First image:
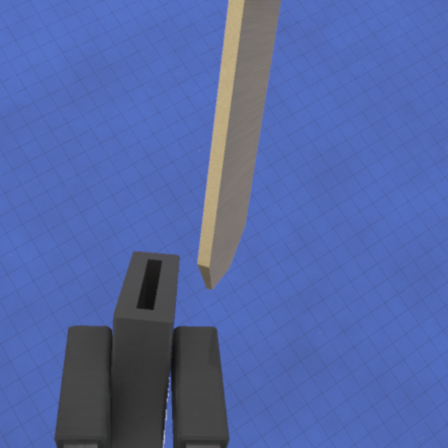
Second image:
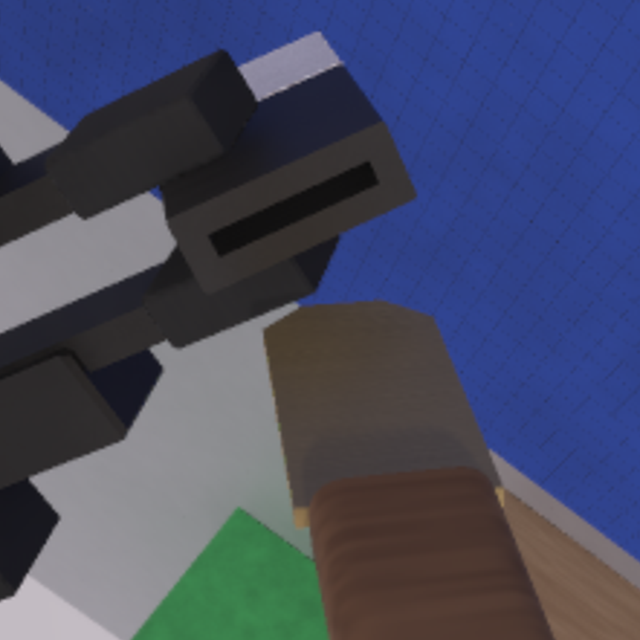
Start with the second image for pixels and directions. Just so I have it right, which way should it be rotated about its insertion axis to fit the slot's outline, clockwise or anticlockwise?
Anticlockwise
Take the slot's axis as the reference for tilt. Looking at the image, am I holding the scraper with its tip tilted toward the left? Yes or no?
No
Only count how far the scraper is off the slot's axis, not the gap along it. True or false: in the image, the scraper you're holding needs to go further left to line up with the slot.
True
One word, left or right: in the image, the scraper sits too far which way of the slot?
right
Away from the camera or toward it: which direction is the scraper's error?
Away from the camera.
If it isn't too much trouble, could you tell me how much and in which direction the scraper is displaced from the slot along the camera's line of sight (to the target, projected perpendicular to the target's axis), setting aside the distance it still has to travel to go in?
14.0 mm away from the camera
